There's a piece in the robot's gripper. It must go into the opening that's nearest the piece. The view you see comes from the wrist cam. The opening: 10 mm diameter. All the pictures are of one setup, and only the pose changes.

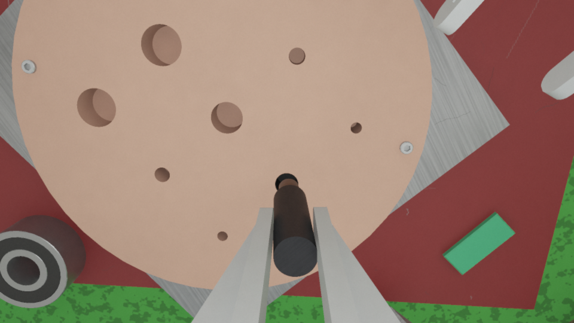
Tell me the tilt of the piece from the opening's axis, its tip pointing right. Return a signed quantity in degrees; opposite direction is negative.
-2
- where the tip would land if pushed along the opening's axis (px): x=288, y=180
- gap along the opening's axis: 11 mm

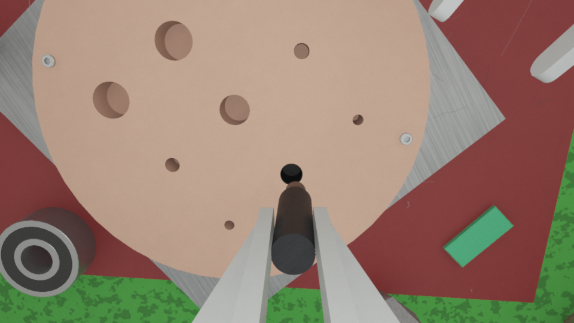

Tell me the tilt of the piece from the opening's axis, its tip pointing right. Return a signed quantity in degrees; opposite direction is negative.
1
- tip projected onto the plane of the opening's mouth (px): x=295, y=178
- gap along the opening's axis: 19 mm

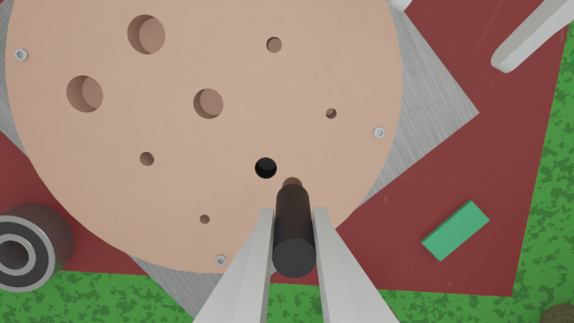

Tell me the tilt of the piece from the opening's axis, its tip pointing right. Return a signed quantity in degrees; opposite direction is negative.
-1
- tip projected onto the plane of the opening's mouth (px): x=292, y=173
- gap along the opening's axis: 20 mm

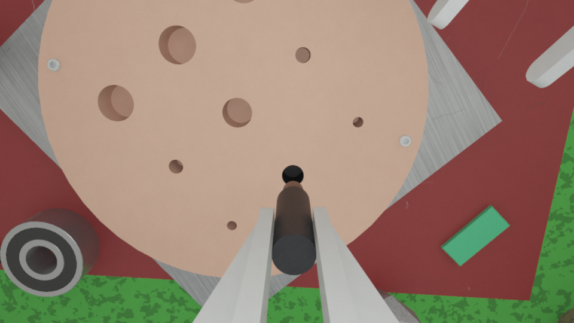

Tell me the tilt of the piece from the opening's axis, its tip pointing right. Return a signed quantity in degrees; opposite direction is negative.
0
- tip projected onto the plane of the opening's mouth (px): x=292, y=175
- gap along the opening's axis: 23 mm

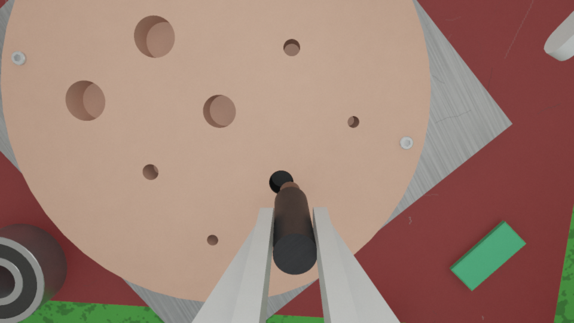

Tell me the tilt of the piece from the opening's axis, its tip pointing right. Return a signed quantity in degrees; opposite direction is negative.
-2
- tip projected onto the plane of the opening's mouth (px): x=290, y=190

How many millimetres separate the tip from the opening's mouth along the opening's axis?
Unclear when looking along the axis: roughly 0 to 15 mm. A look from the side would help.

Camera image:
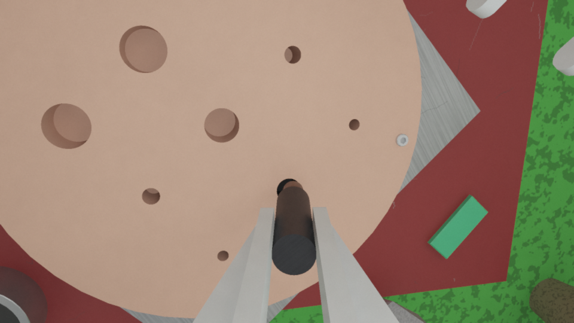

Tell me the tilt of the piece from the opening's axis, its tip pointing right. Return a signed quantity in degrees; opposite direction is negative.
14
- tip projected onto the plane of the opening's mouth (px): x=292, y=189
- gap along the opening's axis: 1 mm

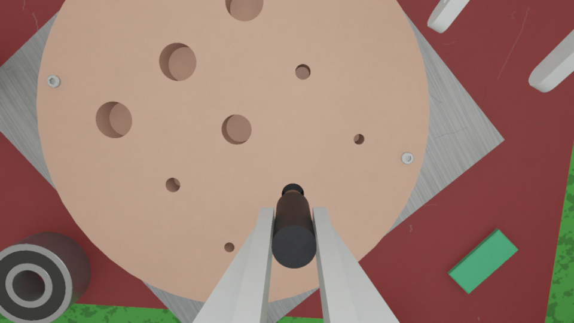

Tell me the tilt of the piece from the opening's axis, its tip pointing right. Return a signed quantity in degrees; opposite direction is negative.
0
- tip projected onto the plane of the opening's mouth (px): x=292, y=191

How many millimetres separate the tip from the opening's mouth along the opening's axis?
Unclear when looking along the axis: roughly 11 to 31 mm. A look from the side would help.
